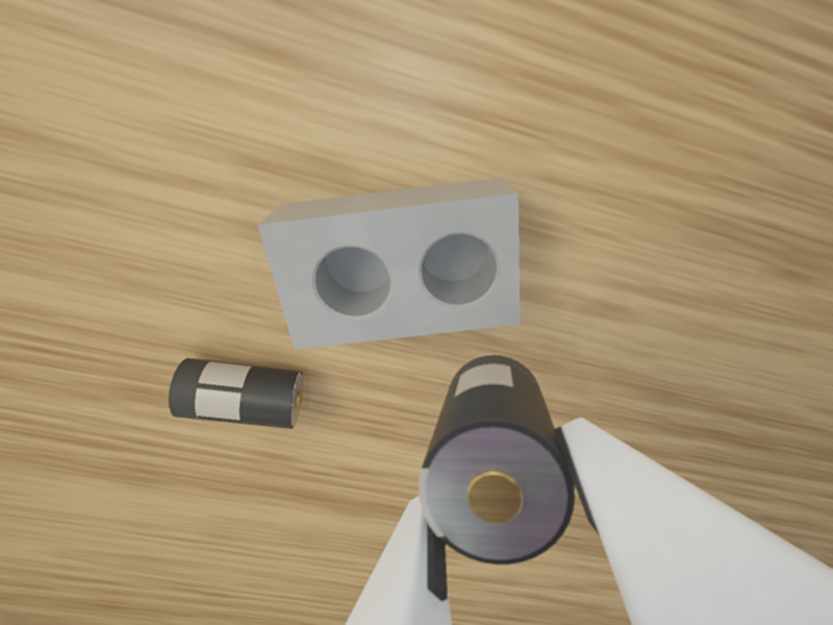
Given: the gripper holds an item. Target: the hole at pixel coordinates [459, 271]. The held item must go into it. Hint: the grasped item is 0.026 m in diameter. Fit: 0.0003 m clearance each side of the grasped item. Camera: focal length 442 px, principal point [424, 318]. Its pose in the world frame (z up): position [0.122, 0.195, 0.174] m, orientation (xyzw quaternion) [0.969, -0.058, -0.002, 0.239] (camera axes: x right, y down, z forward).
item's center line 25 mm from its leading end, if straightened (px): [512, 469]
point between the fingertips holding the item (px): [495, 465]
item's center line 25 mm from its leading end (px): [494, 435]

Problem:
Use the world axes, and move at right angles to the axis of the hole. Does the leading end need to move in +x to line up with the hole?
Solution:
no
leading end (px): [494, 400]

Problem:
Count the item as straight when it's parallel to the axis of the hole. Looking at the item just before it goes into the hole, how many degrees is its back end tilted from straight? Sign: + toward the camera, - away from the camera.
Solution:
+22°
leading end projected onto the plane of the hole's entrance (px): [473, 321]

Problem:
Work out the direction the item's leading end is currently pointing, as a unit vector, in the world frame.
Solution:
[0.14, -0.35, -0.93]
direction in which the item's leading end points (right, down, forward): [0.15, -0.13, 0.98]
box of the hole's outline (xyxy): [421, 234, 496, 305]

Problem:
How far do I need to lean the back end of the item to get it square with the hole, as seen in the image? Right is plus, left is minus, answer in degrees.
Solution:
5°

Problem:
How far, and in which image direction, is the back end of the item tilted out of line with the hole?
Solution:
5° to the left

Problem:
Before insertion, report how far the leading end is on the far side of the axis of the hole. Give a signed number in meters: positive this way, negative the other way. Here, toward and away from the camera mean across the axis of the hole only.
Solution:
0.021

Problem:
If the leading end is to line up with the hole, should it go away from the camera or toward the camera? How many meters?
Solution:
0.021 m toward

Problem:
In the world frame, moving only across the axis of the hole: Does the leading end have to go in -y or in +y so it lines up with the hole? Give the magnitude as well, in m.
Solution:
0.020 m +y
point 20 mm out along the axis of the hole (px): [465, 295]

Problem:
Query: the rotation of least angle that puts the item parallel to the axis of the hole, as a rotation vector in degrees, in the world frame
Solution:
[21, 8, 0]

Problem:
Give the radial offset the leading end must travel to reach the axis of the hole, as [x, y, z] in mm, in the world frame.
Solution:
[-3.8, 20.3, 0.0]
